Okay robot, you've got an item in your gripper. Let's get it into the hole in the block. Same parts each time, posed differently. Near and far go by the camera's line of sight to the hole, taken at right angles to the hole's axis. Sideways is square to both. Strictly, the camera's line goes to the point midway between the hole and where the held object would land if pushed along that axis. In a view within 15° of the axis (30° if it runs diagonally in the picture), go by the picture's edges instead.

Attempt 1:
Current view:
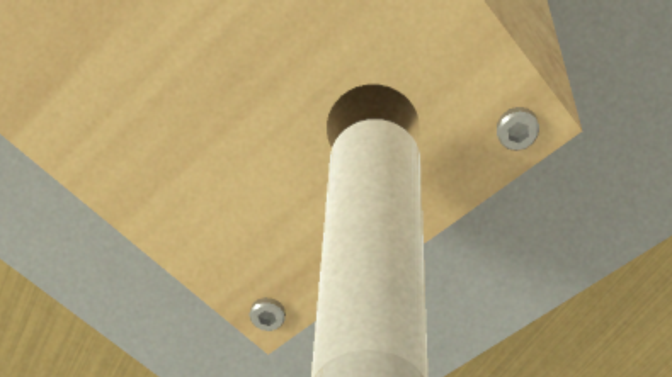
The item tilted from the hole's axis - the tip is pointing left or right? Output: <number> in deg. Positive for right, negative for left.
0
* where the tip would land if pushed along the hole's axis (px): (375, 127)

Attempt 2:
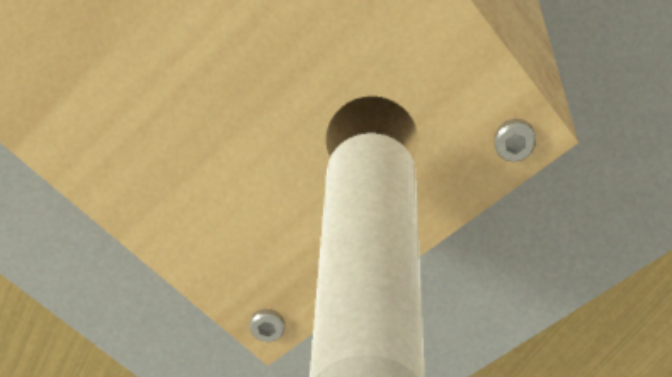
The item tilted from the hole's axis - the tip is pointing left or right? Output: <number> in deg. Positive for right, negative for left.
0
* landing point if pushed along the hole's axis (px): (371, 141)

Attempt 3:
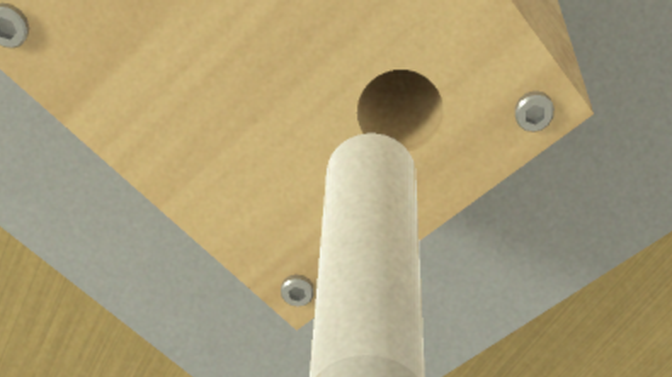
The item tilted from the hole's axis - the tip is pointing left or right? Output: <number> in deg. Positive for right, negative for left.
0
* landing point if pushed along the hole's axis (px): (372, 102)

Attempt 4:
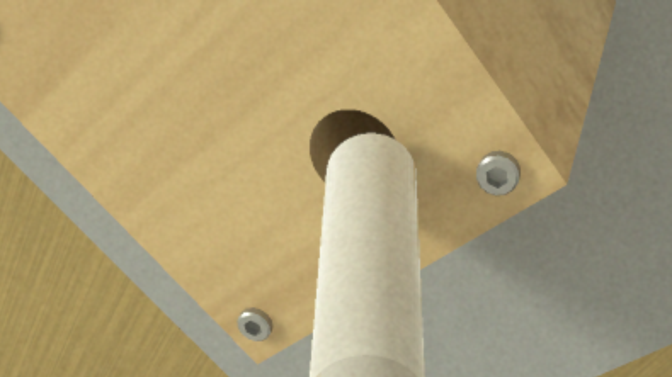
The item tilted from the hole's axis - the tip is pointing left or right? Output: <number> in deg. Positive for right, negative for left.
-13
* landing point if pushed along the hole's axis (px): (376, 161)

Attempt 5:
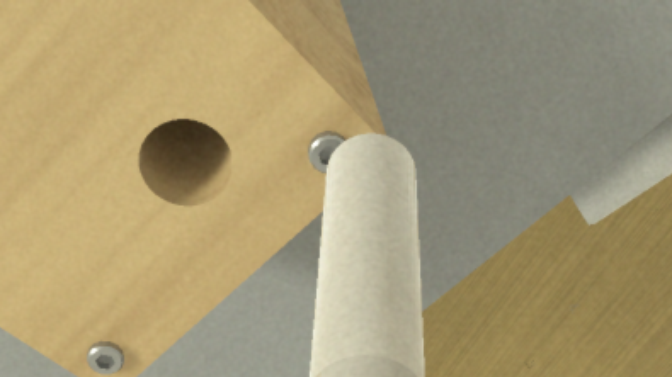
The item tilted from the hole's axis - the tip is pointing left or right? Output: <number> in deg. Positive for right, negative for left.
9
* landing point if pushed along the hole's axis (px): (362, 141)

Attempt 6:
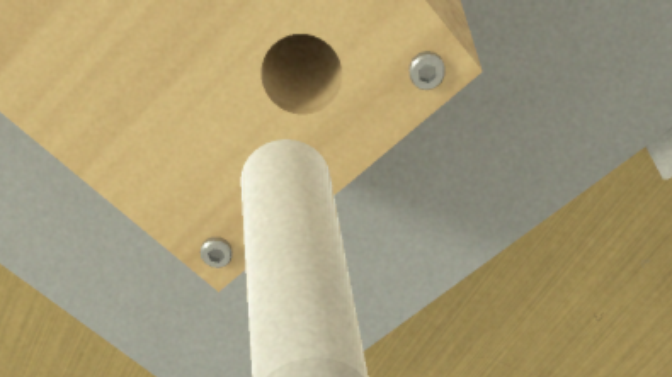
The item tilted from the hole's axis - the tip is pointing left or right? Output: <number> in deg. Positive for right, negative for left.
-4
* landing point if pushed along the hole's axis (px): (286, 70)

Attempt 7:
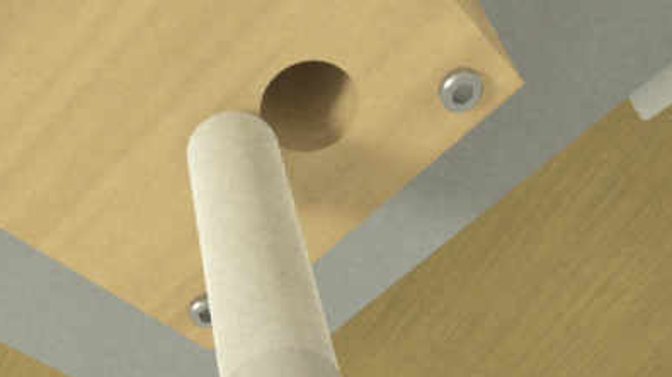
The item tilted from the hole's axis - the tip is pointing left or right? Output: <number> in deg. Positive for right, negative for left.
0
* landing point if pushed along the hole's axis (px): (232, 147)

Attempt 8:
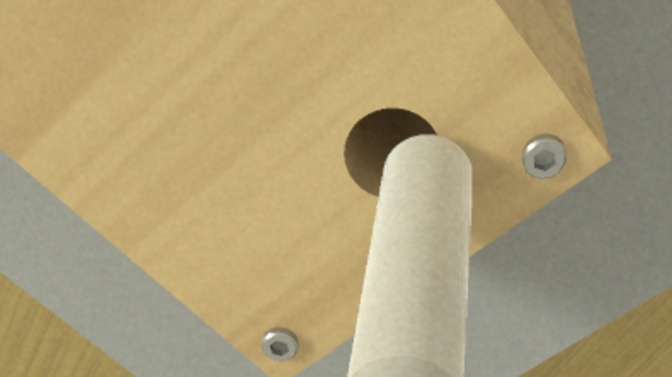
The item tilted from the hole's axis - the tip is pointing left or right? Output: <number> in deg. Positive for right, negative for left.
3
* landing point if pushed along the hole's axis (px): (428, 171)
